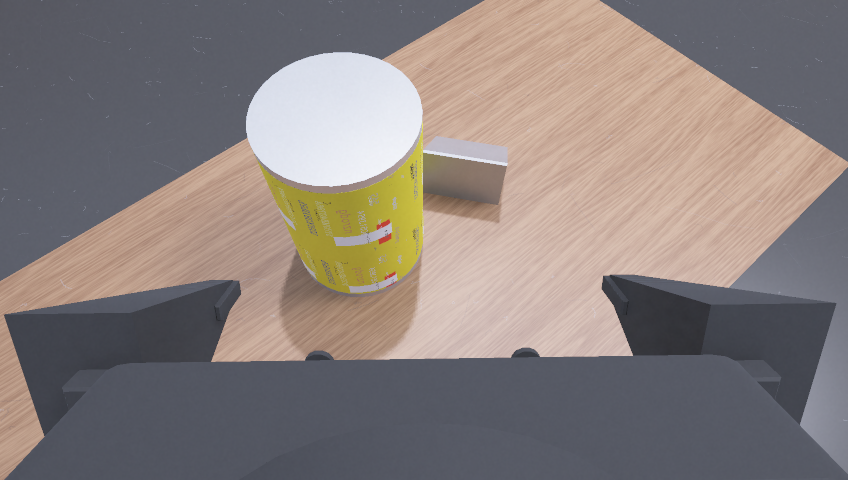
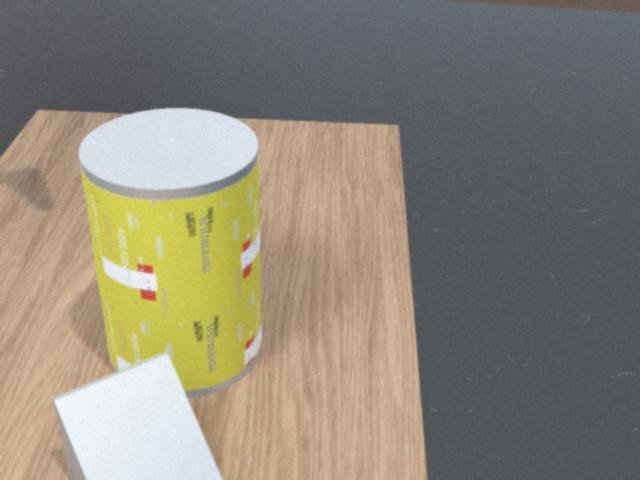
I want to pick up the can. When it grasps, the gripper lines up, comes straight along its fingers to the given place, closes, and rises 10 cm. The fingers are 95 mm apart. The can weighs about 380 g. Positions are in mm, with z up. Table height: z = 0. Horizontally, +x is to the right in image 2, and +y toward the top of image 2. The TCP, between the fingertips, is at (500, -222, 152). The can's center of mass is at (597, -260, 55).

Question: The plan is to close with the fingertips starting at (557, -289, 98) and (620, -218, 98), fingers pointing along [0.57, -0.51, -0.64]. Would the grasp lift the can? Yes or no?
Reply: Yes
